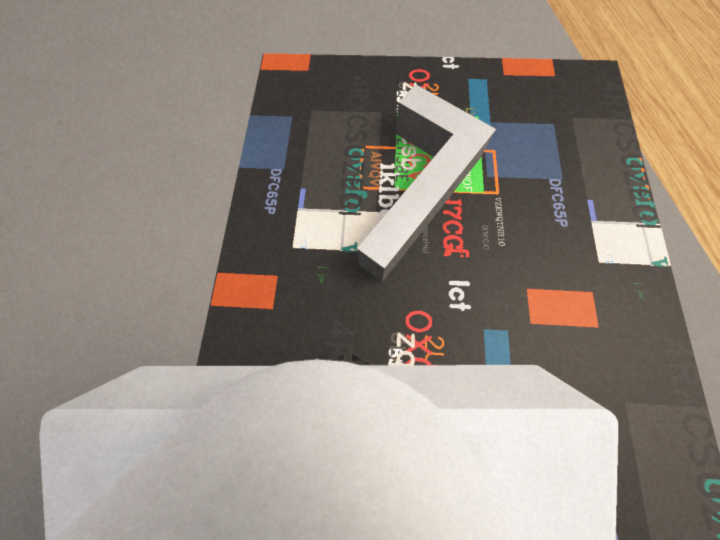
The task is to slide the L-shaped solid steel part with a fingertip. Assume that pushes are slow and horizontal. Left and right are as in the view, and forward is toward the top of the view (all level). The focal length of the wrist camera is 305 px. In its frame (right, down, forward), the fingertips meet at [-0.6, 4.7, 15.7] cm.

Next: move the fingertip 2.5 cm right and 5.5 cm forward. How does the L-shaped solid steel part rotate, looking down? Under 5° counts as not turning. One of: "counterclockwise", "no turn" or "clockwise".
no turn

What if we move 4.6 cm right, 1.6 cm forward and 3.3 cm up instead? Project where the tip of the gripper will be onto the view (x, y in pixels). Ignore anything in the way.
[452, 318]

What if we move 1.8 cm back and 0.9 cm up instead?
[347, 400]

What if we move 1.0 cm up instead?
[347, 360]

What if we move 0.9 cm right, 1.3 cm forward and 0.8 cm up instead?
[365, 332]

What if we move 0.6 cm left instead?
[336, 360]

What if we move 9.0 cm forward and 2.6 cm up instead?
[347, 181]
